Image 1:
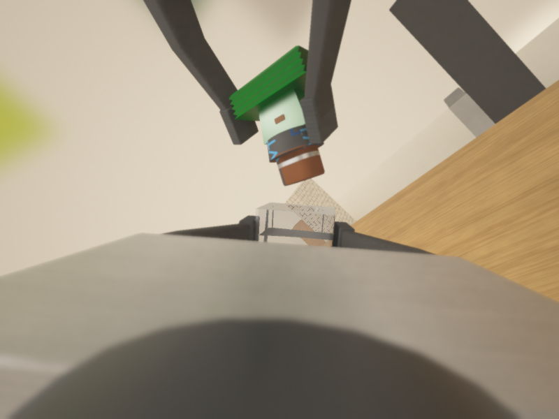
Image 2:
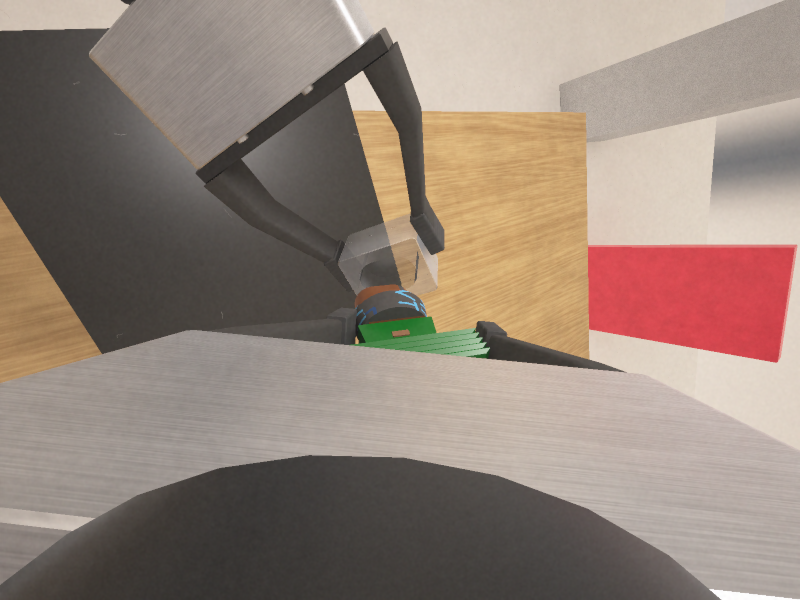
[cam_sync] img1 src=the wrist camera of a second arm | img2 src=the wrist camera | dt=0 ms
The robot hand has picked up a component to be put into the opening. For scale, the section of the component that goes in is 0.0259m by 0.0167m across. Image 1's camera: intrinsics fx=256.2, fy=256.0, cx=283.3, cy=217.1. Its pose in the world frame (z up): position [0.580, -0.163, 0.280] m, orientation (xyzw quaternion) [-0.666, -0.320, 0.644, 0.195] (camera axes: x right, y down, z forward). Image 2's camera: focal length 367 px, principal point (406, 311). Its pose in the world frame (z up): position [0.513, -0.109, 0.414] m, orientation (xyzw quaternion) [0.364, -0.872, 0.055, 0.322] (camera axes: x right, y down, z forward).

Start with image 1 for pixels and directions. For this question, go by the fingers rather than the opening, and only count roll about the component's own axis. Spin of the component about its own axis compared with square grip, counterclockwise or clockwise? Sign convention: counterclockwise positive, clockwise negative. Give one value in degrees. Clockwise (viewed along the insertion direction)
1

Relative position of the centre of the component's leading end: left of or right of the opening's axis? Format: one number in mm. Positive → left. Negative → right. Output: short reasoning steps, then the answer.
Tip at (304, 180), opening at (298, 207)
Gap along the axis ≈ 15.8 mm
Pushed straight in, it lands at (302, 207)
Its miss has a component of 3.9 px right
Scale that way ≈ 1.75 px/mm
Offset = 3.9 / 1.75 = 2.2 mm
=> -2.2

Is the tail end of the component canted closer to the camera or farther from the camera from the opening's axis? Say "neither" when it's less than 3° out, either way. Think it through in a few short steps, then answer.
If it were straight, the component would be seen about 88° from end-on
It's seen about 92° from end-on
Its tail end leans 92 - 88 = 4° farther from the camera, so its tip points closer to the camera
=> Farther

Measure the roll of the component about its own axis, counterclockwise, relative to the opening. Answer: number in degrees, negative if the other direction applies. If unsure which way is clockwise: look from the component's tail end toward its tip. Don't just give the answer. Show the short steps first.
Across its tip, its midline runs from (287, 185) to (322, 173)
Matched to the opening, that would run from (283, 186) to (325, 173)
So it's rolled about 26° clockwise
=> -26

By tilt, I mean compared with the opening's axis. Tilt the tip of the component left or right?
Left

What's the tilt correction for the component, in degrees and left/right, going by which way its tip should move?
20° left
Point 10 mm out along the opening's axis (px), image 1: (299, 190)
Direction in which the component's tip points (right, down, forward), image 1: [0.29, 0.95, 0.07]
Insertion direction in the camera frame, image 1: [-0.05, 0.98, 0.18]
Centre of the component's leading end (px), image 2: (381, 300)
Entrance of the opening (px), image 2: (388, 276)
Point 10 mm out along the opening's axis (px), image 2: (385, 288)
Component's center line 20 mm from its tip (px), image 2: (391, 324)
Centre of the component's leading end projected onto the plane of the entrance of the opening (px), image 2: (385, 280)
